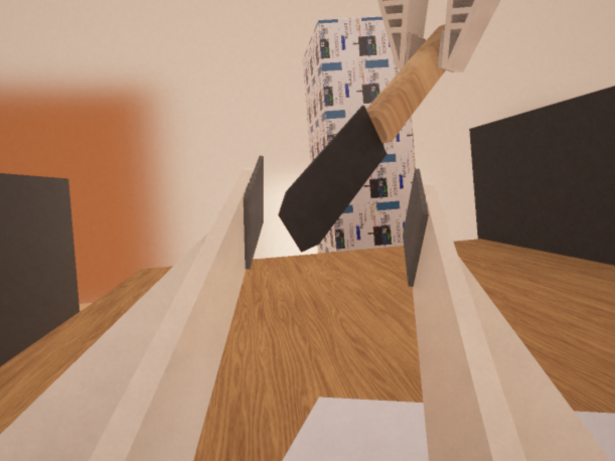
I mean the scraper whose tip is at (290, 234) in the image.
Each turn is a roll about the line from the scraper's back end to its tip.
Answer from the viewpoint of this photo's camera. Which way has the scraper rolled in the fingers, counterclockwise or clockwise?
counterclockwise

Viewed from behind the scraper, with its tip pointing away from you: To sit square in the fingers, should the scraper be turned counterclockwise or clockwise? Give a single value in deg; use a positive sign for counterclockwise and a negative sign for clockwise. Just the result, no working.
14

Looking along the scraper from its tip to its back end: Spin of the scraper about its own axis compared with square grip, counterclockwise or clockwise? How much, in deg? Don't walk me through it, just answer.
14° counterclockwise
